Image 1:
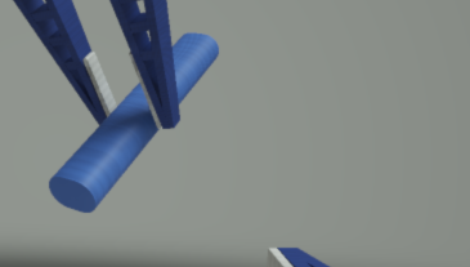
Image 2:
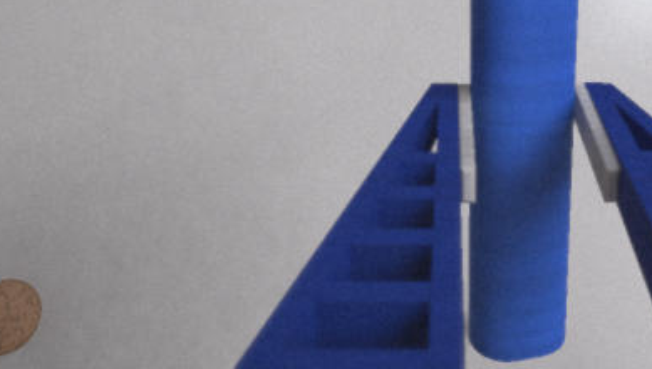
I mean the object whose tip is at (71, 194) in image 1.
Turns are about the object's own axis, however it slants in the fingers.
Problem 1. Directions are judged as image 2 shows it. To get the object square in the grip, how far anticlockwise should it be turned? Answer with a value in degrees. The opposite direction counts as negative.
-15.8
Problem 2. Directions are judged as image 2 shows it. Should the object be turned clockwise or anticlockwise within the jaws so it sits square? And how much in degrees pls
15.8° clockwise
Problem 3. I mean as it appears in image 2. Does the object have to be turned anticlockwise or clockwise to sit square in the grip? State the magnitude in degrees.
15.8° clockwise
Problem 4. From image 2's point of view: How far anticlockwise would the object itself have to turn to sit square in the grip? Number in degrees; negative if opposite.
-15.8
